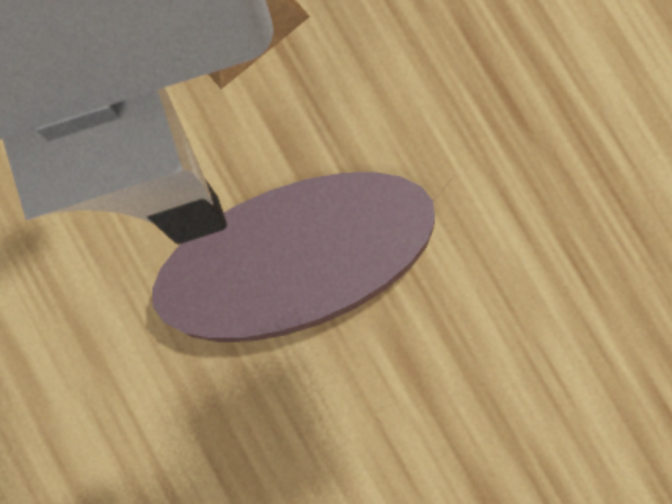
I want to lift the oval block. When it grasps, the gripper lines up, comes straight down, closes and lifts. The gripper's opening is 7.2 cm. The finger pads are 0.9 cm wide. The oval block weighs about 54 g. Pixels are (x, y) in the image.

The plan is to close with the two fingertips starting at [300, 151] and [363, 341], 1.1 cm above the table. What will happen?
It's held firmly, and lifts cleanly.
